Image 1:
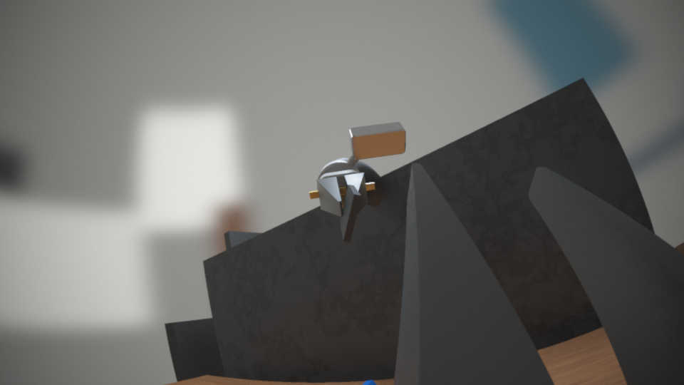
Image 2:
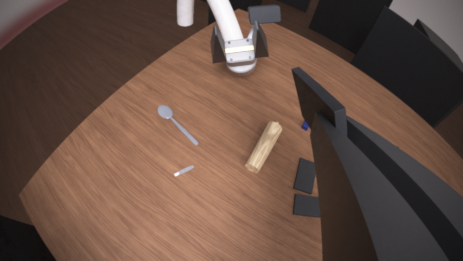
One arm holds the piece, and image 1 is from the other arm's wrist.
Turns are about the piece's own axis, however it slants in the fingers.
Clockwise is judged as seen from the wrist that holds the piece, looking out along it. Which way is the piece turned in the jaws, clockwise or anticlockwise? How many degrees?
anticlockwise, 21°

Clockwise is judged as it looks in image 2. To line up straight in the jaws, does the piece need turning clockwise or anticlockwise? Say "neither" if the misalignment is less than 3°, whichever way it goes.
clockwise
